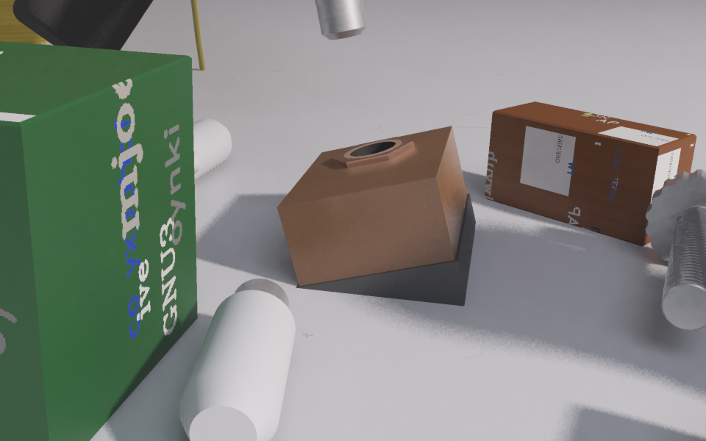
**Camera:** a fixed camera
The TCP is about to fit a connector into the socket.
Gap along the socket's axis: 33.3 mm
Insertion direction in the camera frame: [0.24, 0.93, 0.28]
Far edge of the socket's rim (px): (371, 144)

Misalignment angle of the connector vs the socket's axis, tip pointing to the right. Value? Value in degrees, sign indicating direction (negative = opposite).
-3.2

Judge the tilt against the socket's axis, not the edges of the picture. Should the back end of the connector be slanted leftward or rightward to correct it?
It should be slanted leftward.
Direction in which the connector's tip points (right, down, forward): [0.19, 0.95, 0.26]
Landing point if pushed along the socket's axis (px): (372, 147)
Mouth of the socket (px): (372, 149)
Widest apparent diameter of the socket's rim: 47 px
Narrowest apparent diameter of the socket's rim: 10 px

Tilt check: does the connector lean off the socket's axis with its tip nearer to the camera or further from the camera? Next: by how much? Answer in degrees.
1.5° nearer
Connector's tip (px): (345, 36)

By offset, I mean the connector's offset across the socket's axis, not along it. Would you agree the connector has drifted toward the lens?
No
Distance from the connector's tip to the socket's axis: 2.5 mm
